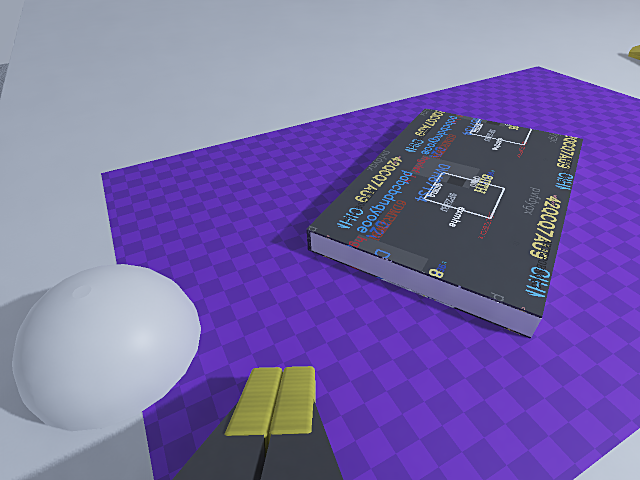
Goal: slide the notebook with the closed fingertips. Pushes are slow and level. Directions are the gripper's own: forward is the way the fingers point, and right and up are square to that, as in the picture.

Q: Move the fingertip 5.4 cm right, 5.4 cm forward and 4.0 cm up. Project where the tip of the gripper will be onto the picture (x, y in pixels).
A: (415, 236)

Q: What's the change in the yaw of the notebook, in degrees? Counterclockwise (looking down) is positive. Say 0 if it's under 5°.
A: 0

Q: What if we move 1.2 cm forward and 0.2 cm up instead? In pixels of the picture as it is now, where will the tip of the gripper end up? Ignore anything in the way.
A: (286, 359)

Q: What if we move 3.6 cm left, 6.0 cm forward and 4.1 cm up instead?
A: (213, 239)

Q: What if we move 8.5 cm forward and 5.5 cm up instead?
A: (295, 206)
